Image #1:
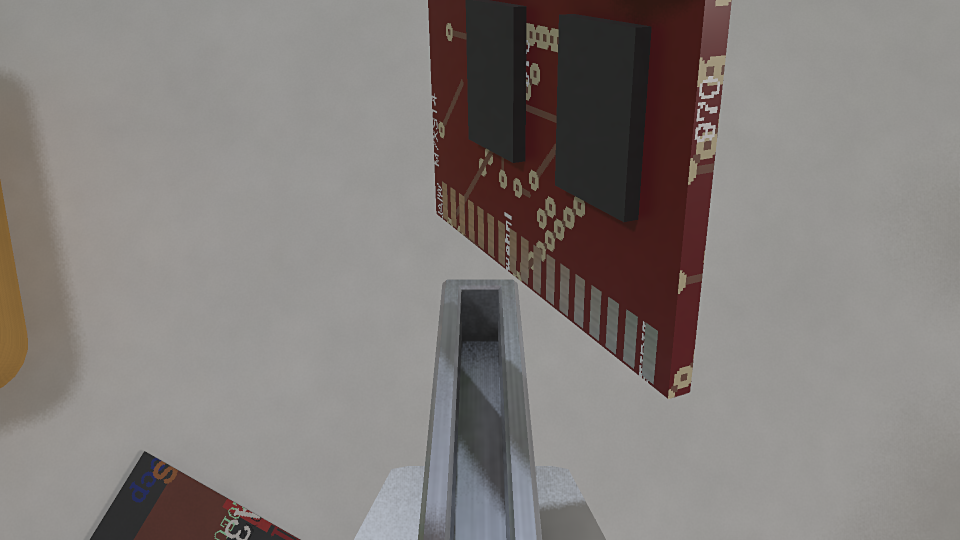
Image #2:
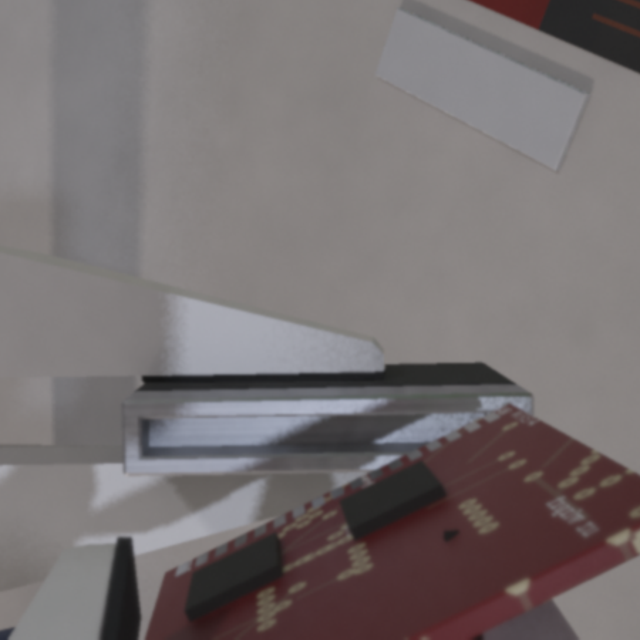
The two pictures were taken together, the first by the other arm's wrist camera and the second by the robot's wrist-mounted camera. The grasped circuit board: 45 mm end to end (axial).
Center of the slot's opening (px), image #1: [479, 393]
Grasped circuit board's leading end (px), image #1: [532, 283]
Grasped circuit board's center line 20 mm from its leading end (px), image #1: [535, 16]
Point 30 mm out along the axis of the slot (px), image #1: [479, 13]
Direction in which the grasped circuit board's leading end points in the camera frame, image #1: [0.02, 0.92, 0.40]
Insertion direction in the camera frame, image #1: [0.00, 0.90, 0.43]
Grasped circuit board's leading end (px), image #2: [341, 494]
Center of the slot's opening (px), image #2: [327, 435]
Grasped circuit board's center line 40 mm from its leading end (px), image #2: [390, 632]
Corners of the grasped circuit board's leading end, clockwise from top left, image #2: [165, 571], [509, 402], [516, 418], [172, 587]
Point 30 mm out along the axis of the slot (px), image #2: [336, 500]
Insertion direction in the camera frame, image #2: [0.02, -0.01, 1.00]
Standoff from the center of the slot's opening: 10 mm
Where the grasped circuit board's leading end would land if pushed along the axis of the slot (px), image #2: [338, 474]
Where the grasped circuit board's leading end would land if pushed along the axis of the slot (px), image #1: [529, 386]
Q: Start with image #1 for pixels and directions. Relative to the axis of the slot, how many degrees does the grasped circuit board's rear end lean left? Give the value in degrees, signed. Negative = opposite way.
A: 1
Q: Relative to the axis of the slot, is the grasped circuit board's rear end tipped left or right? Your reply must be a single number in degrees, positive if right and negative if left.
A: -1
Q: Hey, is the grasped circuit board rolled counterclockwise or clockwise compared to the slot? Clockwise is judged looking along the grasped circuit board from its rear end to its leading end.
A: Counterclockwise
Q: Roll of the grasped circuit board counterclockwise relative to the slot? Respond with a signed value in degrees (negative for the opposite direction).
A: 25
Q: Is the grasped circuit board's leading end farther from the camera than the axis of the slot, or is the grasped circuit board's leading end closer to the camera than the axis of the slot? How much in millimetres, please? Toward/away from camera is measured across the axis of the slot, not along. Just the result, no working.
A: Farther, 1 mm
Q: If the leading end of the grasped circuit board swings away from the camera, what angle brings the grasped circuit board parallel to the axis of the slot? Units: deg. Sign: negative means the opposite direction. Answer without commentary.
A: 2
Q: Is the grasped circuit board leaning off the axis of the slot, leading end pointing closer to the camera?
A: Yes
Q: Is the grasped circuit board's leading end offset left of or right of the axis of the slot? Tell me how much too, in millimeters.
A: Right, 4 mm
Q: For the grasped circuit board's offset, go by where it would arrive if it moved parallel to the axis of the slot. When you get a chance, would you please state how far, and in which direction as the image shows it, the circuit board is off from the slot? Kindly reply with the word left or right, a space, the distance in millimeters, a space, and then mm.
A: right 4 mm
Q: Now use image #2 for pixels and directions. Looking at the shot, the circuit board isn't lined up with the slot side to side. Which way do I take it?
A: Left
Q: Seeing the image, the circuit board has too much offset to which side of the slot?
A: The right
